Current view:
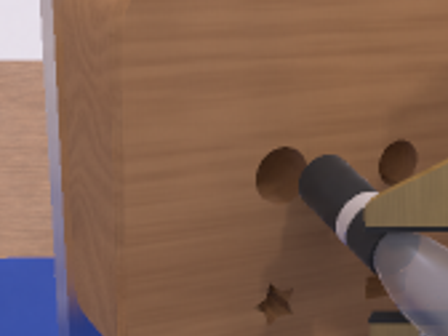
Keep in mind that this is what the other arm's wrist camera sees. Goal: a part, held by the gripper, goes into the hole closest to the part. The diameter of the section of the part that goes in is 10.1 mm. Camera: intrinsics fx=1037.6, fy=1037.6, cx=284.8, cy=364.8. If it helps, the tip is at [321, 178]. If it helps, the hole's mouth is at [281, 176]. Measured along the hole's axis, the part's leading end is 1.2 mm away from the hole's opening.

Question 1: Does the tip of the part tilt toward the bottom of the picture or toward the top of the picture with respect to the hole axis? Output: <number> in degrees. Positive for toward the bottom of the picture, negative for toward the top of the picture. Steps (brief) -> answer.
Tip at [321, 178]
30 mm back along its center line: [417, 272]
If it were straight, that would be at [419, 233]
The difference has a component of 34.7 px toward the bottom of the picture
At about 6.49 px/mm, that's 34.7 / 6.49 = 5.3 mm
Its tail end leans asin(5.3 / 30) = 10° that way, so its tip points toward the top of the picture
Answer: -10
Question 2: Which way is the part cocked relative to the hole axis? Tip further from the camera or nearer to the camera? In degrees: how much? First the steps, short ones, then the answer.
Tip at [321, 178]
30 mm back along its center line: [417, 272]
If it were straight, that would be at [419, 233]
The difference has a component of 21.4 px further from the camera
At about 4.78 px/mm, that's 21.4 / 4.78 = 4.5 mm
Its tail end leans asin(4.5 / 30) = 9° that way, so its tip points nearer to the camera
Answer: nearer, 9°
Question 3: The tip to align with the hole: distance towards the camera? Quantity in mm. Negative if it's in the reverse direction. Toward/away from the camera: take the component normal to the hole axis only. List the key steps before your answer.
Tip at [321, 178], hole at [281, 176]
Gap along the axis ≈ 1.2 mm
Pushed straight in, it lands at [318, 176]
Its miss has a component of 31.7 px further from the camera
Scale that way ≈ 4.73 px/mm
Offset = 31.7 / 4.73 = 6.7 mm
Answer: +6.7
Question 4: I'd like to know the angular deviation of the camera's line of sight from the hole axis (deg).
33°
